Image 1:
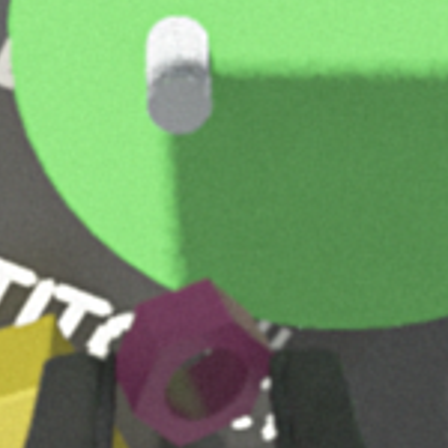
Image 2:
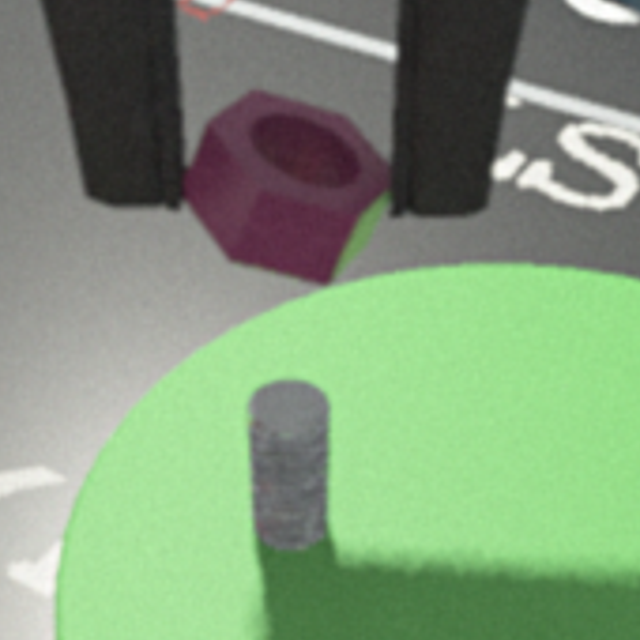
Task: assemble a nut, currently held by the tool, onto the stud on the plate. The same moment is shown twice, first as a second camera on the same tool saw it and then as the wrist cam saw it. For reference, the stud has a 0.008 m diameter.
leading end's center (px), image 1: (180, 336)
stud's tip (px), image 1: (178, 107)
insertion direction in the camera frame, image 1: [-0.01, -0.42, 0.91]
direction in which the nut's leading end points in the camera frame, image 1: [-0.36, -0.38, 0.85]
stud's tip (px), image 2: (288, 404)
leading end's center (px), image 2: (273, 223)
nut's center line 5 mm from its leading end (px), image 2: (297, 169)
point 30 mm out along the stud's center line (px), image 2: (284, 118)
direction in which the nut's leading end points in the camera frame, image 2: [-0.37, 0.71, 0.60]
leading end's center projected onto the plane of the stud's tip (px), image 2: (278, 480)
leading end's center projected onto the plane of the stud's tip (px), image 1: (178, 176)
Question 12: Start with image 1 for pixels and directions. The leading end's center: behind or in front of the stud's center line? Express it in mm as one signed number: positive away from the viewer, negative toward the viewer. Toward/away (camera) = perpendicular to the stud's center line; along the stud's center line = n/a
9.8
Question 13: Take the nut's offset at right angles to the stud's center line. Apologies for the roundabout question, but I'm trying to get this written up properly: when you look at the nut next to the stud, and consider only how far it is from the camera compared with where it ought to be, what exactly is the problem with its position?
It's too far from the camera
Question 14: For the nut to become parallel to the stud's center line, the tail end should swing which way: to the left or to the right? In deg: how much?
left, 21 deg
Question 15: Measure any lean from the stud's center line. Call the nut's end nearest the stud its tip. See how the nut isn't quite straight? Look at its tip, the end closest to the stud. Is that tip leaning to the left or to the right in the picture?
Left
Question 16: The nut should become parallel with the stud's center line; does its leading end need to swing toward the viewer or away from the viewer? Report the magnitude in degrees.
toward, 1 deg
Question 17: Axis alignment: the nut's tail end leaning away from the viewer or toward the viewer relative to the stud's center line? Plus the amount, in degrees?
toward, 1 deg
